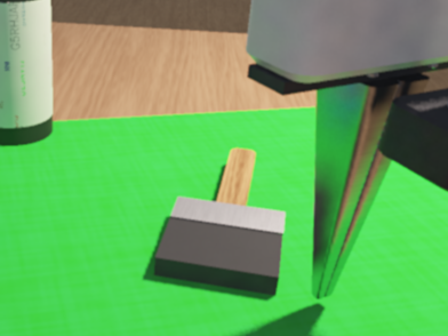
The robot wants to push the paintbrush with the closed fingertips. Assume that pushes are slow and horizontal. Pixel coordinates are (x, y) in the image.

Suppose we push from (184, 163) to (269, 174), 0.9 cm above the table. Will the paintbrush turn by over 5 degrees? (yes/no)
yes

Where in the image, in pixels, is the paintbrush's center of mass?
(227, 221)

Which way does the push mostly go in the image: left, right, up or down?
right
